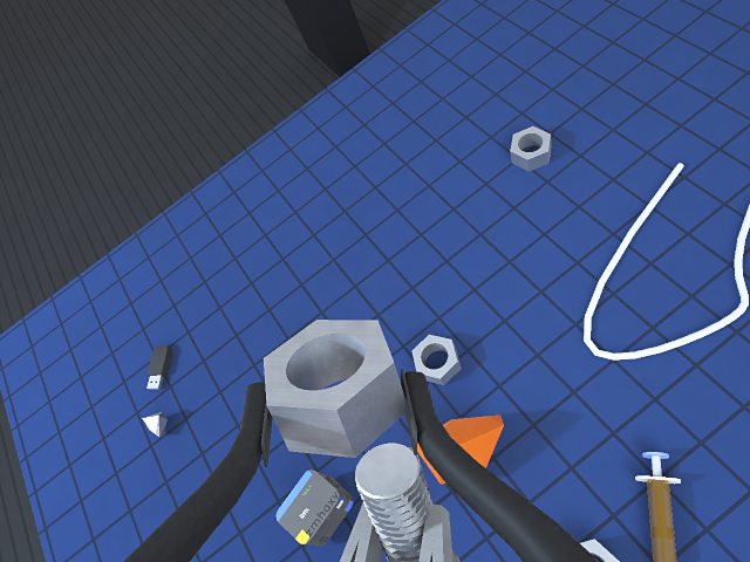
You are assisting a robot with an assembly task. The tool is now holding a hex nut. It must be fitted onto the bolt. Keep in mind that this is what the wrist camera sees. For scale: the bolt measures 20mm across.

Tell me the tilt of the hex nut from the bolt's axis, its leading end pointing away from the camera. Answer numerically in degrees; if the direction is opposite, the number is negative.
0.0
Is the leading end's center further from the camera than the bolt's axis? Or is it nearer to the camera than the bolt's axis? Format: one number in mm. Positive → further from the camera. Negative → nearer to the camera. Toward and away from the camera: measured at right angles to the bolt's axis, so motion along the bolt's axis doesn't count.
4
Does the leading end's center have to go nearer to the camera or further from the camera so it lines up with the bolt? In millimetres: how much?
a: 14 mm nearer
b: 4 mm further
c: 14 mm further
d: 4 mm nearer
d
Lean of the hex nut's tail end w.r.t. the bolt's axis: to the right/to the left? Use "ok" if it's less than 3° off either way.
ok
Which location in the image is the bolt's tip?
[386, 468]
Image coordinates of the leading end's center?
[343, 406]
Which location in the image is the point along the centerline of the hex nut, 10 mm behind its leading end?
[333, 380]
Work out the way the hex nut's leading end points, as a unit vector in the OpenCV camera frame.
[0.24, 0.81, 0.53]
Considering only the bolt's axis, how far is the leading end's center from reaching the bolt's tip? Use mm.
24 mm
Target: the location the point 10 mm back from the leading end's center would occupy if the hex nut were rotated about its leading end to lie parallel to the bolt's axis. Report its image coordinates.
[333, 380]
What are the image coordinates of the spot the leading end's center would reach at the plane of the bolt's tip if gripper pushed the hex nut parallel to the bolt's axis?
[366, 464]
